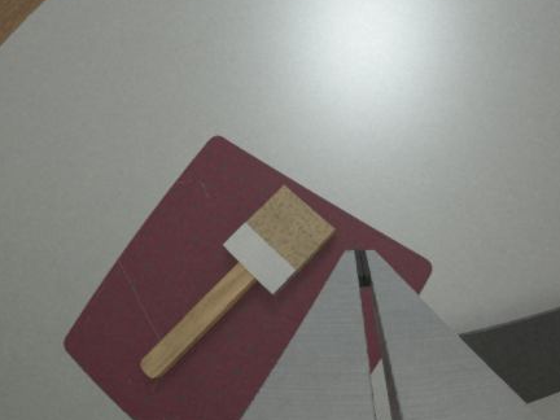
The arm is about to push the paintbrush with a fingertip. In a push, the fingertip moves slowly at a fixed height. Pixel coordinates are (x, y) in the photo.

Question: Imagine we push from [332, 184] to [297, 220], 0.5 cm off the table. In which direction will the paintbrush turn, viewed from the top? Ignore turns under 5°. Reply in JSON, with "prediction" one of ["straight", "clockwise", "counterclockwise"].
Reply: {"prediction": "straight"}
